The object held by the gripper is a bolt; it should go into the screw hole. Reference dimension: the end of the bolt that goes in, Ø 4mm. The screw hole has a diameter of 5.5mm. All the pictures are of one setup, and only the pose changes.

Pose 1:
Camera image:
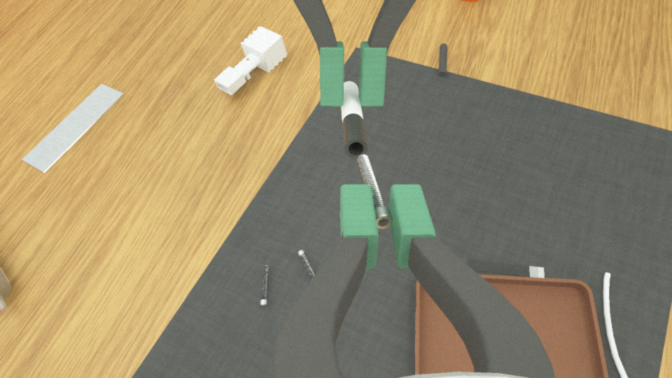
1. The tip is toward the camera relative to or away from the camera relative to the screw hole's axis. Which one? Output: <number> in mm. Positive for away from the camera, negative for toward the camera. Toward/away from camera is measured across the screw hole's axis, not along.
2
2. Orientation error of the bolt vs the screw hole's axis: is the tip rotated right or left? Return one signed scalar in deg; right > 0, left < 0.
-6
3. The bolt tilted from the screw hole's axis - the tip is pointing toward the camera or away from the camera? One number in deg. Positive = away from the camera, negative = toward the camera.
-7
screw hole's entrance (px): [356, 148]

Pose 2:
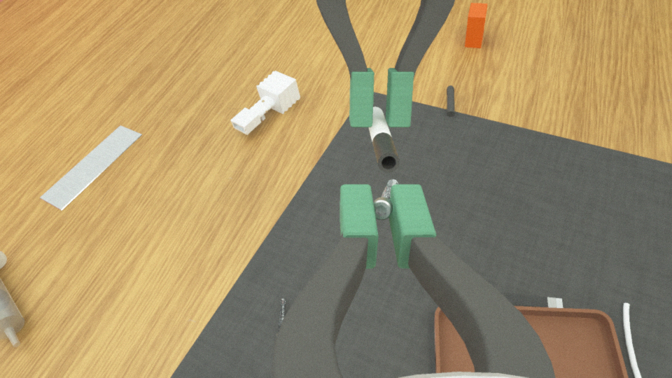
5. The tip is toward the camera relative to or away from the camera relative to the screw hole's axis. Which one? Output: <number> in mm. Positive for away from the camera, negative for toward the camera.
4
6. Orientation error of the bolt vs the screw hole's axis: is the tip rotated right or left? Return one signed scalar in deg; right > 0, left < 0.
10
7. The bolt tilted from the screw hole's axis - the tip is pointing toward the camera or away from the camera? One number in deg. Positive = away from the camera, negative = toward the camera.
17
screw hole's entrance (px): [388, 162]

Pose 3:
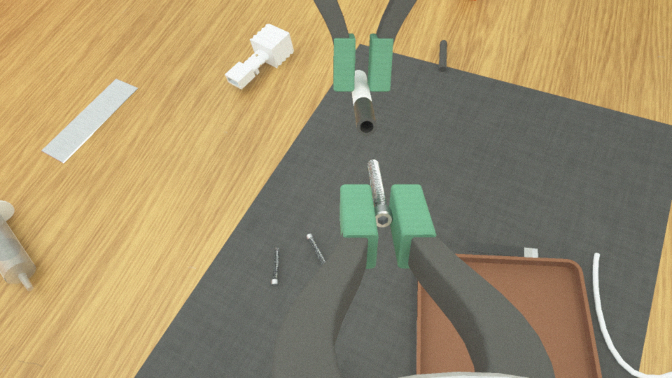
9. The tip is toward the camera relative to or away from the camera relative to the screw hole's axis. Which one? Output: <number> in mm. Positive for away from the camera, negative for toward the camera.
0
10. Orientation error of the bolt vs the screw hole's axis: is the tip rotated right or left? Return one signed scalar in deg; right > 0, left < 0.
0
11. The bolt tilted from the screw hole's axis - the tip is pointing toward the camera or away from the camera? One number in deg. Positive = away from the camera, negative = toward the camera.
0
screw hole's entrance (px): [366, 126]

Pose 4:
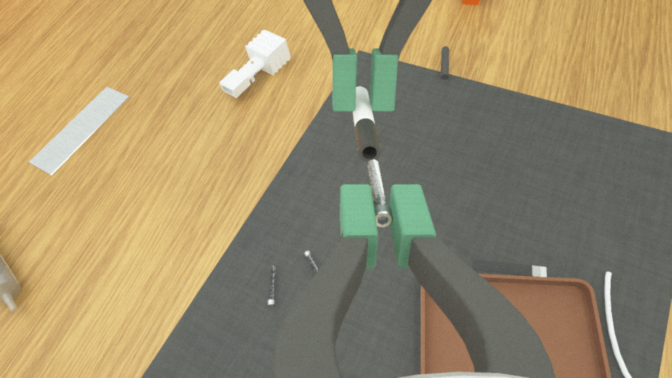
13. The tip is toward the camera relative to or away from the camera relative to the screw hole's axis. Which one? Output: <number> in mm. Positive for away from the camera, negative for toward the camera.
0
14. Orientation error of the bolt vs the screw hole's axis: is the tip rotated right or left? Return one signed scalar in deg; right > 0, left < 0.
0
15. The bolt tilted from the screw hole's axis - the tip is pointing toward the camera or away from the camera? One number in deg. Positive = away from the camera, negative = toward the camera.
0
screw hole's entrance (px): [369, 152]

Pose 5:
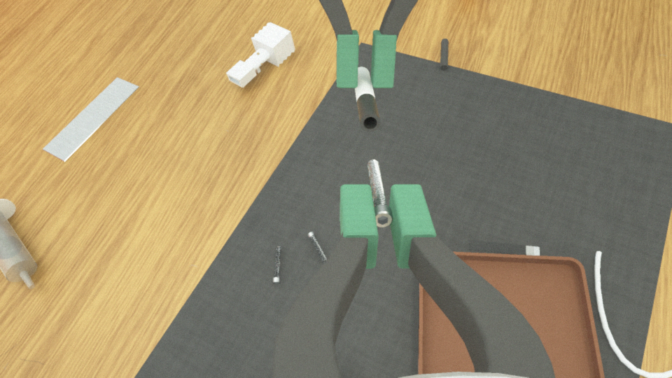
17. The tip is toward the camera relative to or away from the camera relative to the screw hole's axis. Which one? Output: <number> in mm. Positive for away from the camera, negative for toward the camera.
1
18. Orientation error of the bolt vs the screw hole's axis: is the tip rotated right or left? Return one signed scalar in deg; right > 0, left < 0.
0
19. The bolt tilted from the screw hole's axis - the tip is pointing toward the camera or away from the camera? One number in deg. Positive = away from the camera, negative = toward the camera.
0
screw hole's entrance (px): [370, 123]

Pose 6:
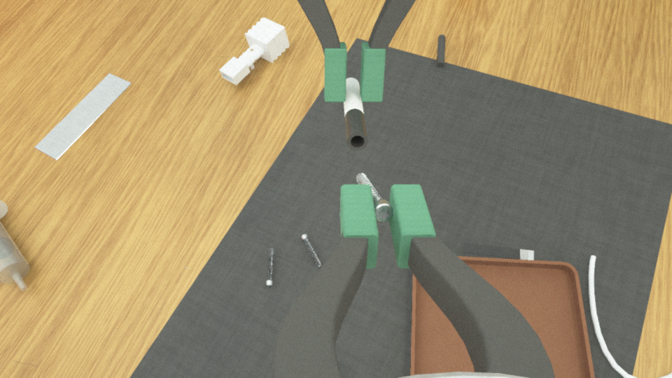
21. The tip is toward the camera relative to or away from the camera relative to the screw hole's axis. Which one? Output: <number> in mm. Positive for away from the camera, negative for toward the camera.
2
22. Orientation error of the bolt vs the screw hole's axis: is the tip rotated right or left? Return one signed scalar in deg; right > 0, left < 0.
-10
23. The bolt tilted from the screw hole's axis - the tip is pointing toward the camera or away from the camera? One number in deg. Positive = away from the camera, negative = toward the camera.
15
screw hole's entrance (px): [357, 141]

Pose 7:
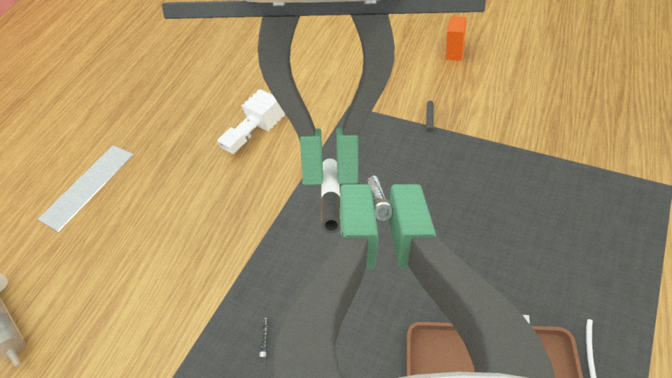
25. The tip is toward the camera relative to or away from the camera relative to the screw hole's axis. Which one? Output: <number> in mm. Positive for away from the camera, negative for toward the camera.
-26
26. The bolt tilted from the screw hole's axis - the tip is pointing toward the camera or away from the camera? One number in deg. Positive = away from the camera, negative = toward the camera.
12
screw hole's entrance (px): [331, 225]

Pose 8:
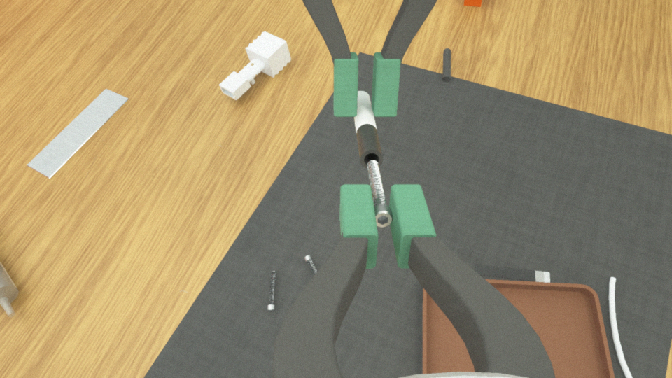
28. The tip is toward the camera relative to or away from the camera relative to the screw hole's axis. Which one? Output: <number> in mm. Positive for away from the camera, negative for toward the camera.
0
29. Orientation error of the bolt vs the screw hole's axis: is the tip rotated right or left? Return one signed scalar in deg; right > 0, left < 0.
0
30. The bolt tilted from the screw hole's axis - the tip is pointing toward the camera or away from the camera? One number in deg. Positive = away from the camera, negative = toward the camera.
0
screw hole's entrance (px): [371, 159]
